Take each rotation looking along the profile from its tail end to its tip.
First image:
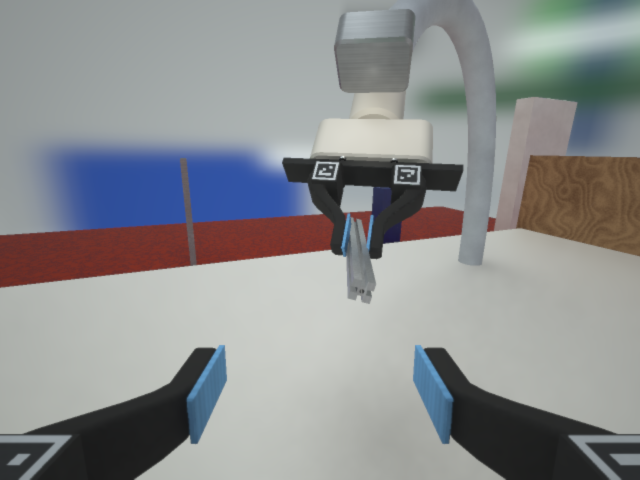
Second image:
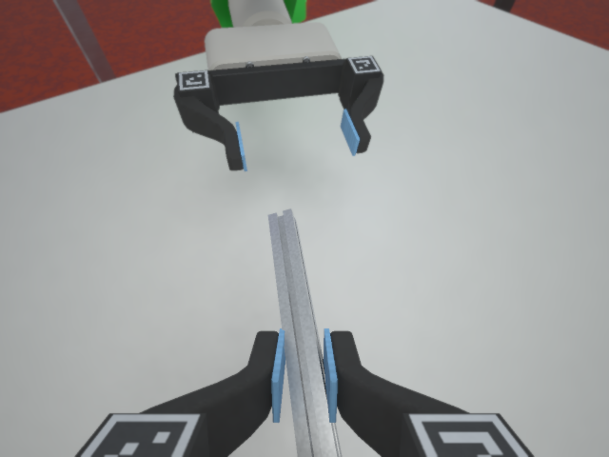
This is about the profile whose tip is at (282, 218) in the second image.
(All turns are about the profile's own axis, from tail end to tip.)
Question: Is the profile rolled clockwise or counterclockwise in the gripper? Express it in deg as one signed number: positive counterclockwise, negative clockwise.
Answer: +12
